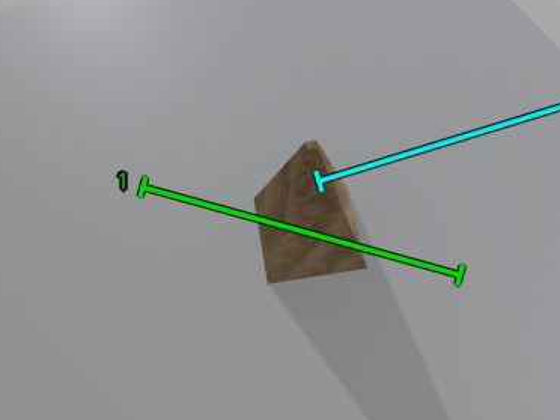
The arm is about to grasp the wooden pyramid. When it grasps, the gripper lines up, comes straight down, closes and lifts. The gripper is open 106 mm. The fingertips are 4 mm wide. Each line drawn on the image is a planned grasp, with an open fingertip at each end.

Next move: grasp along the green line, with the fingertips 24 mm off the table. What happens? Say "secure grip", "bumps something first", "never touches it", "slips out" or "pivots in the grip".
slips out
